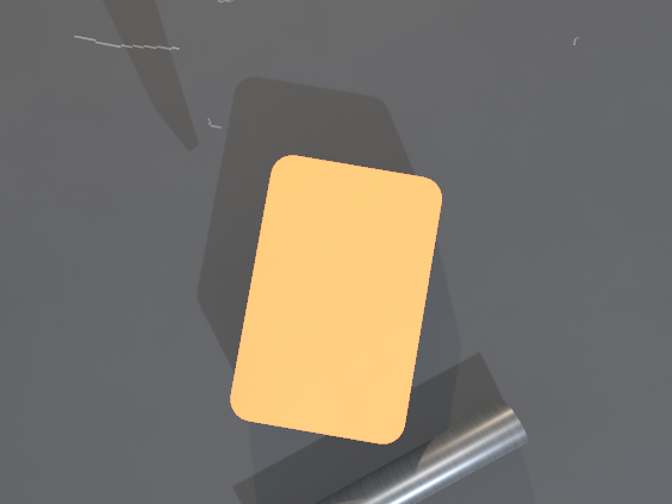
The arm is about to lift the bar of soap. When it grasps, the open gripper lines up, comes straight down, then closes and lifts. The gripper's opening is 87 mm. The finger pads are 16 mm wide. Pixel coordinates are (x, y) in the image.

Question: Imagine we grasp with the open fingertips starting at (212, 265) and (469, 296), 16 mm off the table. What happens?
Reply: It's held firmly, and lifts cleanly.
